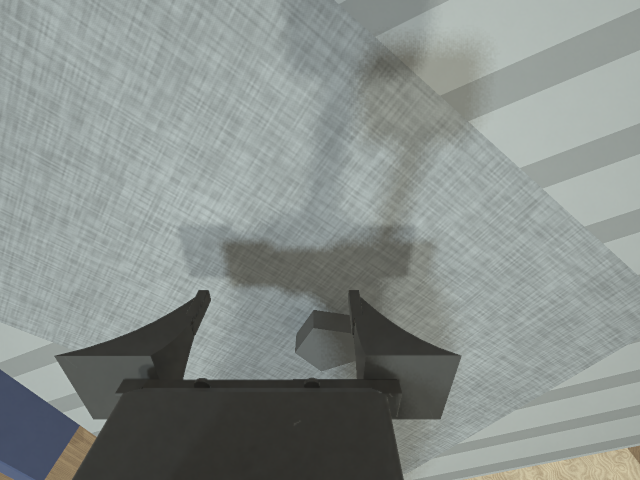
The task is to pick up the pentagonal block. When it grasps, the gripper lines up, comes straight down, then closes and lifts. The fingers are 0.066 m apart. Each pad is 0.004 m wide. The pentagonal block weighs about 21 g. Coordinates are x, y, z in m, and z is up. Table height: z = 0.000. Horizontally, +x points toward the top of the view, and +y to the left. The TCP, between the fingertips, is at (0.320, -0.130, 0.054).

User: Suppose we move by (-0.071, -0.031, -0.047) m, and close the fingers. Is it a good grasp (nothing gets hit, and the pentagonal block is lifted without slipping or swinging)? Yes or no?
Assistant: Yes

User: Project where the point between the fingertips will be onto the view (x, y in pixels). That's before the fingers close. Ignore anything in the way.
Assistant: (336, 328)

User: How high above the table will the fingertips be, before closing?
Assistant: 0.007 m
